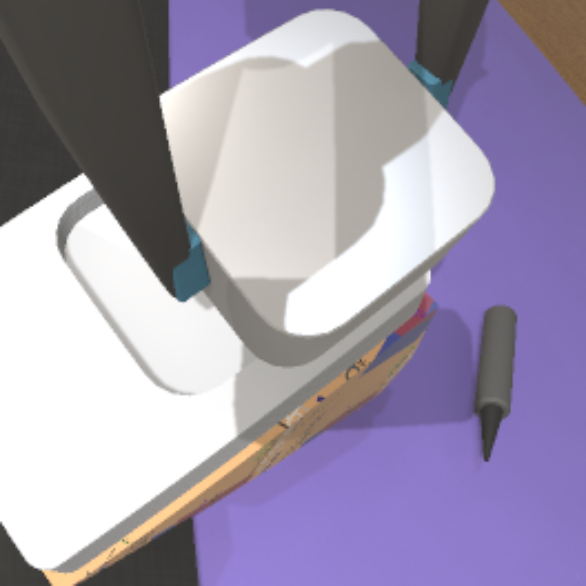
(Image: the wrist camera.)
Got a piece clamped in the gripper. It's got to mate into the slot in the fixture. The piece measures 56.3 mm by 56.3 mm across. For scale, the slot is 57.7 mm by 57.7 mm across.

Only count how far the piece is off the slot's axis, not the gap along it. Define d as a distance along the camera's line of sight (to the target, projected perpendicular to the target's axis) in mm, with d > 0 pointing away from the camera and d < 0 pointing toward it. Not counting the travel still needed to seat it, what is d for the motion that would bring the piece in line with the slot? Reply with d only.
-3.5

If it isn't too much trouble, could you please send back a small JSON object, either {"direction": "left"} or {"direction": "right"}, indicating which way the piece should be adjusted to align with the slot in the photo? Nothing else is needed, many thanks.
{"direction": "left"}

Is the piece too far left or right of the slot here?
right

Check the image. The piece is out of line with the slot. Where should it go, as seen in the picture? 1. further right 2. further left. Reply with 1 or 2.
2

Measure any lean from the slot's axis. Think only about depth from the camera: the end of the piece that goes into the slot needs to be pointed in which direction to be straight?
Toward the camera

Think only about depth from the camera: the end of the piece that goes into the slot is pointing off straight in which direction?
Away from the camera

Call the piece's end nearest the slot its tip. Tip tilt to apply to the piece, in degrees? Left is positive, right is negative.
-5°

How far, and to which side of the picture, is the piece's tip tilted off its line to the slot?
5° to the left

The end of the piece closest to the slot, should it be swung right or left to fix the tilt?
It should be swung right.
